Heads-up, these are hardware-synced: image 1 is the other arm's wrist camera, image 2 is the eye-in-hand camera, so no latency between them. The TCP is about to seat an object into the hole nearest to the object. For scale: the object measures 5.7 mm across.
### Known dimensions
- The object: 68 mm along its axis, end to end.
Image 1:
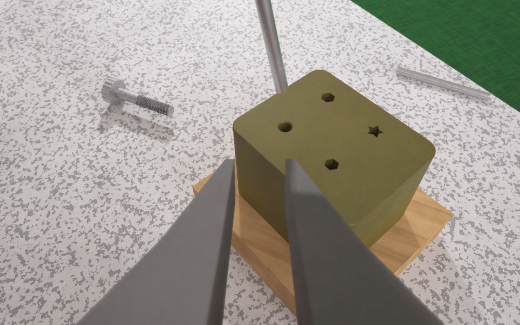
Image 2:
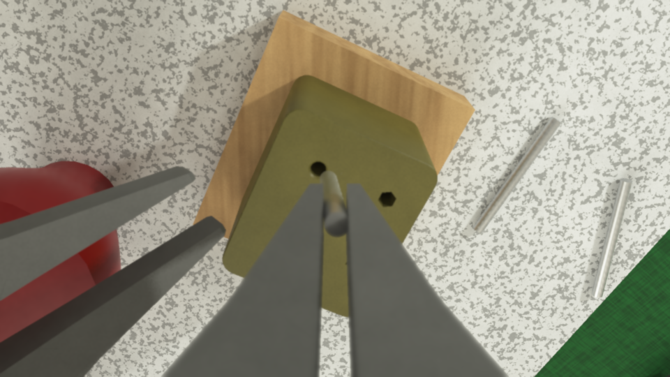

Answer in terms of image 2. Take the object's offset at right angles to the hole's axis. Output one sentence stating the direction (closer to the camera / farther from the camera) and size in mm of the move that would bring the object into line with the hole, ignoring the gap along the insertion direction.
Move it 3.9 mm farther from the camera.
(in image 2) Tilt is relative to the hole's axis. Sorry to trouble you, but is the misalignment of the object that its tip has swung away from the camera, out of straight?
Yes
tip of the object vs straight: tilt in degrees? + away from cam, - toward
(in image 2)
+14°
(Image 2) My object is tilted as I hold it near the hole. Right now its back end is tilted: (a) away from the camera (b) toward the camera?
b
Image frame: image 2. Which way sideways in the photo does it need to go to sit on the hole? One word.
left
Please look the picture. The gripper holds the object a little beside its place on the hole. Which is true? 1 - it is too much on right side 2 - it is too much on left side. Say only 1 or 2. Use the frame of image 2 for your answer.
1
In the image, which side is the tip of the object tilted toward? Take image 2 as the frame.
Left
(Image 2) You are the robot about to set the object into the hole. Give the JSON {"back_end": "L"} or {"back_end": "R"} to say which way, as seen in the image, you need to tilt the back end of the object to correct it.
{"back_end": "L"}
